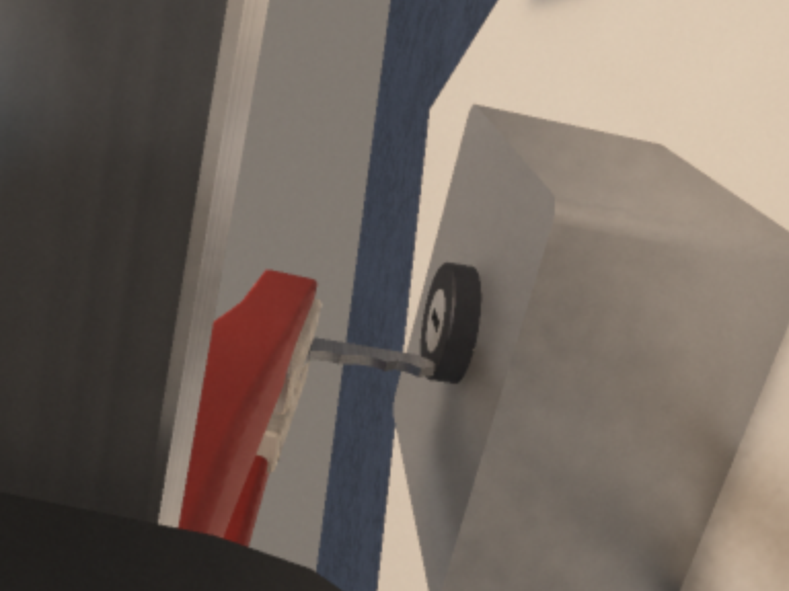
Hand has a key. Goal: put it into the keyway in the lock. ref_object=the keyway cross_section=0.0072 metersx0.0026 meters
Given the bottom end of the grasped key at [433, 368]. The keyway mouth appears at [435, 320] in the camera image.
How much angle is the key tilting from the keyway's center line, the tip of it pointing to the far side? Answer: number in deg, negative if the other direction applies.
-0.2
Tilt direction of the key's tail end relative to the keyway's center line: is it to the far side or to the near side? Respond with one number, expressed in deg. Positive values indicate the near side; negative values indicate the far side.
-0.2
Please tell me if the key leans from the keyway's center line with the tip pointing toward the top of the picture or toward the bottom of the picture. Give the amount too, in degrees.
down, 1.0°
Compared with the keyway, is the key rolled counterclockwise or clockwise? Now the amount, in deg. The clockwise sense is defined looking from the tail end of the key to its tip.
Unclear from this view: probably between 15.0° clockwise and 14.0° counterclockwise. I'd look again from closer, or from another side.
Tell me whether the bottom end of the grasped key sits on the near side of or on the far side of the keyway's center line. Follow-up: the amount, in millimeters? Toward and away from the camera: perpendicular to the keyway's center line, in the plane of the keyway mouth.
near side, 5 mm
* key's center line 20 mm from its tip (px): [329, 351]
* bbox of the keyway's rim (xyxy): [431, 306, 440, 334]
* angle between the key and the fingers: 80.6°
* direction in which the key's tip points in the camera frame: [0.96, 0.19, 0.21]
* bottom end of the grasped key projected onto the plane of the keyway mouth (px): [434, 369]
